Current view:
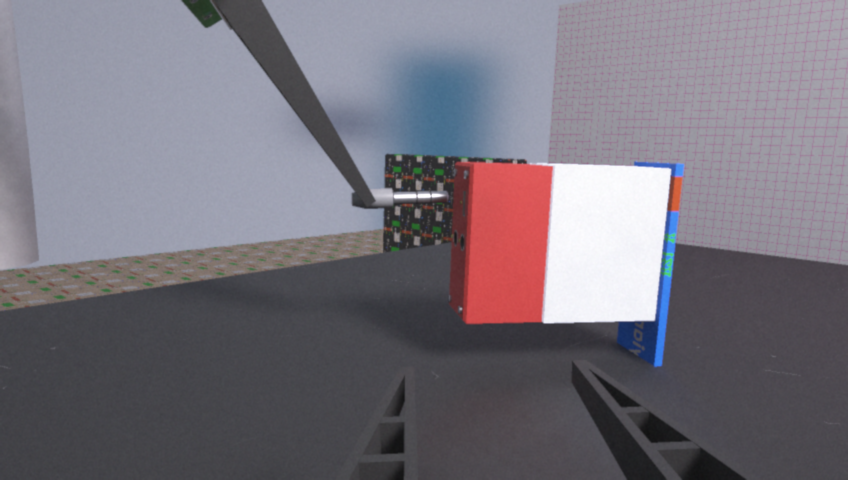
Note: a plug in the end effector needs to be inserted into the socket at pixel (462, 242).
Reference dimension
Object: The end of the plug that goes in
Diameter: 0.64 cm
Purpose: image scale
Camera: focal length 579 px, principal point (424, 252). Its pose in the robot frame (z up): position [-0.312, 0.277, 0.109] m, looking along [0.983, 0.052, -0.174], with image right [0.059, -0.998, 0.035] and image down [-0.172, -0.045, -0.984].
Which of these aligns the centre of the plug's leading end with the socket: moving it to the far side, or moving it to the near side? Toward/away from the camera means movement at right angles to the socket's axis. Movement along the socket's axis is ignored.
near side
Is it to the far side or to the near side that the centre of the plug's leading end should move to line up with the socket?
near side
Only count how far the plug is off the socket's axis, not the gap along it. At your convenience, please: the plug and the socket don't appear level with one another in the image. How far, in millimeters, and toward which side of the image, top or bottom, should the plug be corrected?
Toward the bottom, 23 mm
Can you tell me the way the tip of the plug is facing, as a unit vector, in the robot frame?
[0.25, -0.97, 0.04]
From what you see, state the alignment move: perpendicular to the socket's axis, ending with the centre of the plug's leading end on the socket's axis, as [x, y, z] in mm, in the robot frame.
[-26.1, -6.7, -20.2]
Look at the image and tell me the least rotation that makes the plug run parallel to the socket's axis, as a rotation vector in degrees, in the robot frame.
[2, 1, 0]
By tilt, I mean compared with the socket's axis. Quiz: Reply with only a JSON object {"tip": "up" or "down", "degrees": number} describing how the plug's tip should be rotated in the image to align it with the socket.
{"tip": "down", "degrees": 3}
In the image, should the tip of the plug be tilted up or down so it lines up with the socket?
down
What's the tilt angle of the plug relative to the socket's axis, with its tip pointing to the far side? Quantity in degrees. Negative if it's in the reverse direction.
0
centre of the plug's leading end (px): (447, 196)
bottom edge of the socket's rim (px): (462, 249)
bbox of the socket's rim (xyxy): [460, 235, 464, 249]
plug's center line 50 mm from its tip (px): (353, 199)
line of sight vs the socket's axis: 75°
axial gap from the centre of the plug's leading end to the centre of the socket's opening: 2 mm
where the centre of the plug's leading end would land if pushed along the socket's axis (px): (451, 197)
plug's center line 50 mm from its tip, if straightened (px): (353, 195)
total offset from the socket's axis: 34 mm
